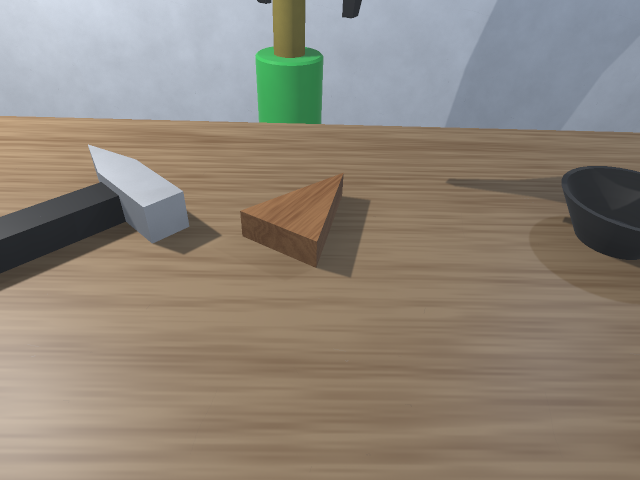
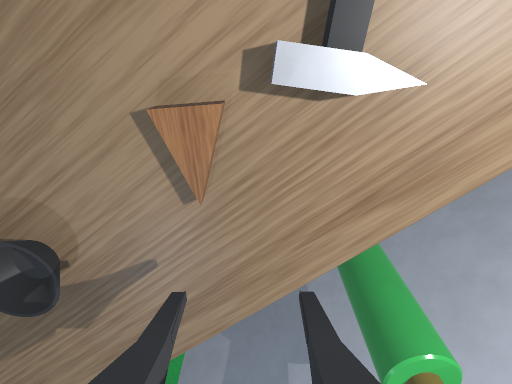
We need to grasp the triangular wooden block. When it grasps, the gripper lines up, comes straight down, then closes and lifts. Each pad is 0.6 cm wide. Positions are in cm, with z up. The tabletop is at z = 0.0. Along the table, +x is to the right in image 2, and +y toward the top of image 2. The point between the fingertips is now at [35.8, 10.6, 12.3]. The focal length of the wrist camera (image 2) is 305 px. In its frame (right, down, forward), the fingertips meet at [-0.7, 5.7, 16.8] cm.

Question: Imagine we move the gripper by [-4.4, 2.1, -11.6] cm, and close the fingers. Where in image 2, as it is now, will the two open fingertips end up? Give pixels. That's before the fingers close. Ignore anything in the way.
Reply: [163, 181] and [234, 181]

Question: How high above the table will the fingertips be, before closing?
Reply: 0.7 cm

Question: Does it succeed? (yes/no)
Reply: yes
